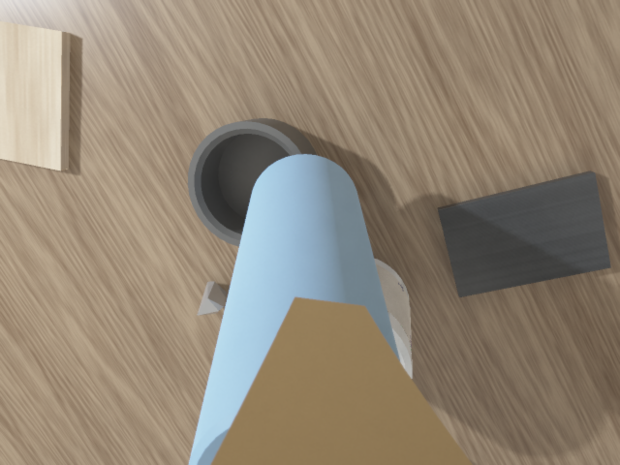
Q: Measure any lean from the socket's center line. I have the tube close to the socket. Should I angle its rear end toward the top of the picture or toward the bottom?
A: Top

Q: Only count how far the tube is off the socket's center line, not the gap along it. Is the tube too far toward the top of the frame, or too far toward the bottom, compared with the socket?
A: Too far toward the bottom

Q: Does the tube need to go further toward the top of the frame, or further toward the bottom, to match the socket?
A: Further toward the top

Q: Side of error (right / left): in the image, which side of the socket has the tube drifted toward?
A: Right

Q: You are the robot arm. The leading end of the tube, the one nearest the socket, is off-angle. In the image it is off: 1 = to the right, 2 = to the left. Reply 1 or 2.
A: 2

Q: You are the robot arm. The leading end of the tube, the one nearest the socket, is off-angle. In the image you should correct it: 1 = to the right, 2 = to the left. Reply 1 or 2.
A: 1

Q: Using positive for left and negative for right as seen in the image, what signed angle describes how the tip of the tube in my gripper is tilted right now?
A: 11°
